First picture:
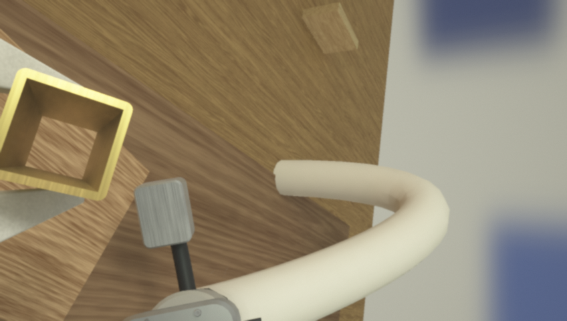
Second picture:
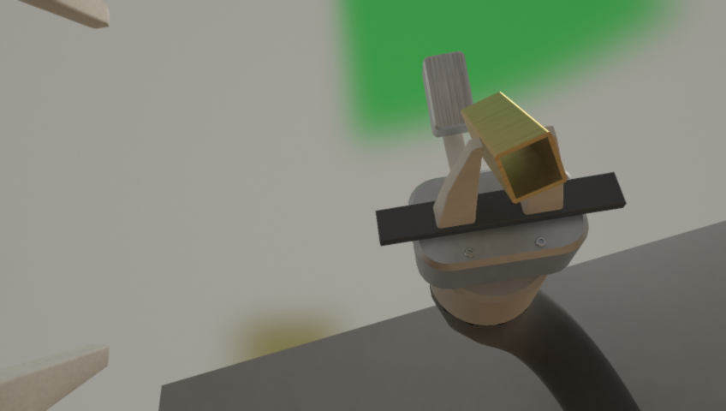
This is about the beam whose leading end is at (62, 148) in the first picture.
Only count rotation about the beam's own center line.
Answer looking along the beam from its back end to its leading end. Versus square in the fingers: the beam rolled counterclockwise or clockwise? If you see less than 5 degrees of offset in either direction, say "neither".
Clockwise
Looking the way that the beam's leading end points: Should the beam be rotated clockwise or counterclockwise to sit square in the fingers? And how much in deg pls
16.1 degrees counterclockwise
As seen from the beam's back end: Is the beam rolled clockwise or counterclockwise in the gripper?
Clockwise
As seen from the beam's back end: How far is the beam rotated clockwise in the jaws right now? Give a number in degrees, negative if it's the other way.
16.1
